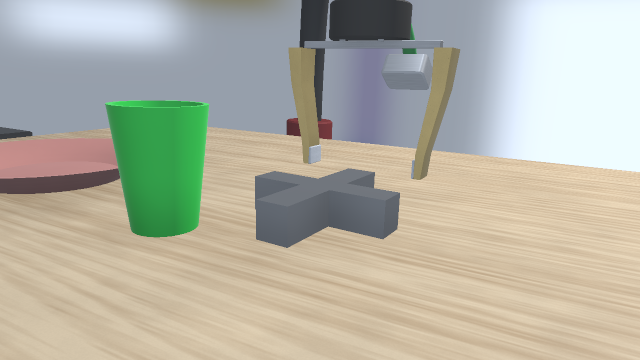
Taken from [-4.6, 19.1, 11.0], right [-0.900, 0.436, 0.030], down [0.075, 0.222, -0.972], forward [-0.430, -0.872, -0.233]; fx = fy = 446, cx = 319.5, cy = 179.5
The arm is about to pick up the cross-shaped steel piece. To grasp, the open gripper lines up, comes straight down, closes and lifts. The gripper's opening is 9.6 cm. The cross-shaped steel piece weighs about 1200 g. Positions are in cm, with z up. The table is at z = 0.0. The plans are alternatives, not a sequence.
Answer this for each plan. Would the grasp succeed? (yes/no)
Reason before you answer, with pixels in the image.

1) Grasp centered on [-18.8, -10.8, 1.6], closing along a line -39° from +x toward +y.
Open fingertips: [254, 192] and [375, 203]
Their height above the table: 1.6 cm
Way in: a finger hits the cross-shaped steel piece at [375, 192].
Answer: no

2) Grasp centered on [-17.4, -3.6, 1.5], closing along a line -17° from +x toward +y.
Open fingertips: [263, 233] and [415, 229]
Their height above the table: 1.5 cm
Way in: clear.
Between the pads: nothing. They close 0.3 cm to the side of it.
Answer: no
